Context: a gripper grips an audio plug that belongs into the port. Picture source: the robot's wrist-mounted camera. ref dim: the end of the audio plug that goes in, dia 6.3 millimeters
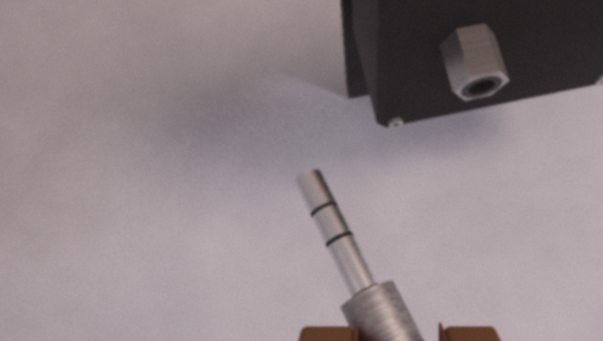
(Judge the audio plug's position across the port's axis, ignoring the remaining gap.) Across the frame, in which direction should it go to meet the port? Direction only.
right

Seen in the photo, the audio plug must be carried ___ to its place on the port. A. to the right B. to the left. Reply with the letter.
A

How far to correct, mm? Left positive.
-43.9 mm

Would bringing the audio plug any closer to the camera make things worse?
Yes

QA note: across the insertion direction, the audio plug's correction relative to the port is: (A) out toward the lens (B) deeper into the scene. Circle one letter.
B

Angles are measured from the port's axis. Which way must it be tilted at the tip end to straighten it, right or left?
right

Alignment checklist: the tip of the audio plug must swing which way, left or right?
right
